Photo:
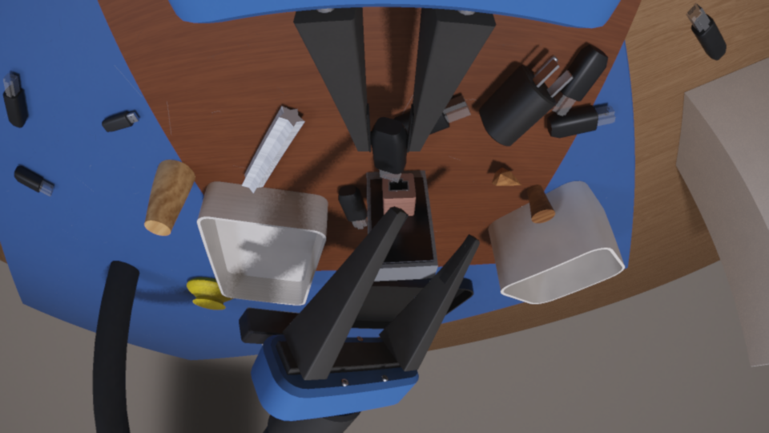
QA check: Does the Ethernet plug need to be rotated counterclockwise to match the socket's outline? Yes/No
Yes
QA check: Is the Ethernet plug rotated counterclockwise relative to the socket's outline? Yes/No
No
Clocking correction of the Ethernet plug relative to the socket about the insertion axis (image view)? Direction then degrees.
CCW 24 deg
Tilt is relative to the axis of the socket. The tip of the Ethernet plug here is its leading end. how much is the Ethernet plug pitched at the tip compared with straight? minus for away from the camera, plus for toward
-10°
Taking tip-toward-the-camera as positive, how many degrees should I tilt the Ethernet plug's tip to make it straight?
10 degrees
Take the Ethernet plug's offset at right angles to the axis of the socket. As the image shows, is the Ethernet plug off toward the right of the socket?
No
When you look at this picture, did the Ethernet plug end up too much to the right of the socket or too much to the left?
left
